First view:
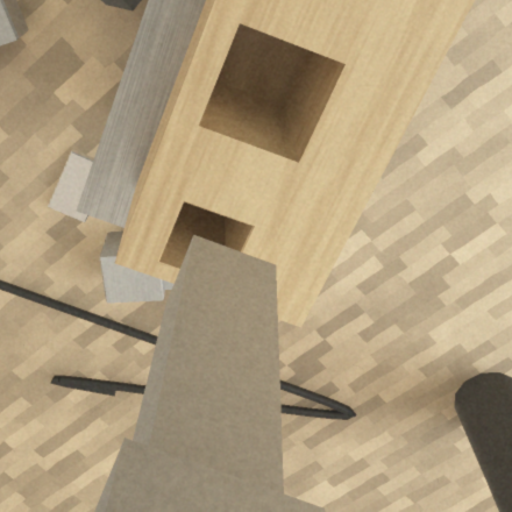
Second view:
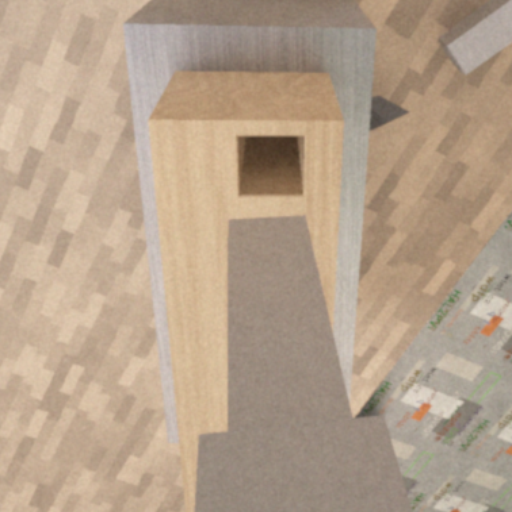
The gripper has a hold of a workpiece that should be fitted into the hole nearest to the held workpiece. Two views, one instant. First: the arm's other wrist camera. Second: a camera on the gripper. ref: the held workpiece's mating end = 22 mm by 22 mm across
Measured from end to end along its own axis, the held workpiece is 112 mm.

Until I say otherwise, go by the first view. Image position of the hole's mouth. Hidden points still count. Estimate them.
(205, 244)
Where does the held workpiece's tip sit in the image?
(219, 283)
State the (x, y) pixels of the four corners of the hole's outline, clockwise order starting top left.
(183, 202), (252, 226), (225, 285), (159, 262)
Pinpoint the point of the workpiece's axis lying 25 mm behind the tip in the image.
(213, 339)
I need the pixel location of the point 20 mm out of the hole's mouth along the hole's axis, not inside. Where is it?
(203, 278)
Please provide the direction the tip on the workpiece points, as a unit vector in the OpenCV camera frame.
[0.10, -0.36, 0.93]
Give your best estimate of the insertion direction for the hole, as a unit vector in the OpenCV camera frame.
[0.05, -0.39, 0.92]
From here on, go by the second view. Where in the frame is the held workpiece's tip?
(267, 247)
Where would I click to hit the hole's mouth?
(271, 166)
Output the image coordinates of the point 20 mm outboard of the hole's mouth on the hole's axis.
(271, 193)
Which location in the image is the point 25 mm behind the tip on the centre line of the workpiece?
(273, 299)
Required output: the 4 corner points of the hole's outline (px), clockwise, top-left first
(237, 136), (305, 136), (303, 195), (239, 196)
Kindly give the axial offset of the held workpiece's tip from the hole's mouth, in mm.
36.2
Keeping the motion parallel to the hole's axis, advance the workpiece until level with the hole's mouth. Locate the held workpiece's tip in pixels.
(268, 192)
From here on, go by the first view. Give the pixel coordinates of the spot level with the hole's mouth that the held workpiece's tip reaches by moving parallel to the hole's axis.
(220, 219)
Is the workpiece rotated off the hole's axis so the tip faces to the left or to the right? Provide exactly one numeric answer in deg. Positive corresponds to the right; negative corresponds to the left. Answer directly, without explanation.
+3
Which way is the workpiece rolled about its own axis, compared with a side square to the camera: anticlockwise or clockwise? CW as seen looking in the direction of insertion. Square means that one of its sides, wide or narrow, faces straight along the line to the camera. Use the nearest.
clockwise
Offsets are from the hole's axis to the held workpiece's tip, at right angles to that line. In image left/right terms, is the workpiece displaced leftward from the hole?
No
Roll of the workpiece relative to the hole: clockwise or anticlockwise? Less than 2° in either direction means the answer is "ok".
ok
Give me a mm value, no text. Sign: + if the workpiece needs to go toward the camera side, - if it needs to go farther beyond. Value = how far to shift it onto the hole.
-8.8
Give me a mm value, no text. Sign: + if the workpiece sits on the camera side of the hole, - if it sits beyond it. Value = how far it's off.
8.8
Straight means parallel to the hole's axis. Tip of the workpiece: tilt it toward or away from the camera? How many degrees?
Toward, 2°
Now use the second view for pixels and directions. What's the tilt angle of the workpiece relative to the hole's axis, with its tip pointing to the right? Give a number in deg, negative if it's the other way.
-4
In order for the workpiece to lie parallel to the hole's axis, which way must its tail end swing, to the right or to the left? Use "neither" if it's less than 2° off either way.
left
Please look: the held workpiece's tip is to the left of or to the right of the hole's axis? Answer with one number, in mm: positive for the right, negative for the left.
-1.0
